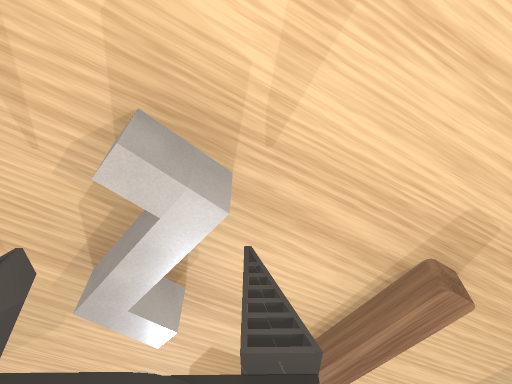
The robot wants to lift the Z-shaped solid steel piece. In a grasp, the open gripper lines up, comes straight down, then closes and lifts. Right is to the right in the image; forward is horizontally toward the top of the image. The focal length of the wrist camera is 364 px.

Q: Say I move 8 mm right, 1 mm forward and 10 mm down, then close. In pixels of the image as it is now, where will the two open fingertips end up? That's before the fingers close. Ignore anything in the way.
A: [61, 239] and [264, 237]

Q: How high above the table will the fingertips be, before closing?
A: 14 mm

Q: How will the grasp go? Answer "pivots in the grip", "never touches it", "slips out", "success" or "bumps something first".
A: success

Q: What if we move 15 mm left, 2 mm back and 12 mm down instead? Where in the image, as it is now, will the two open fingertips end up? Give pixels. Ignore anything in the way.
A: [8, 241] and [207, 239]
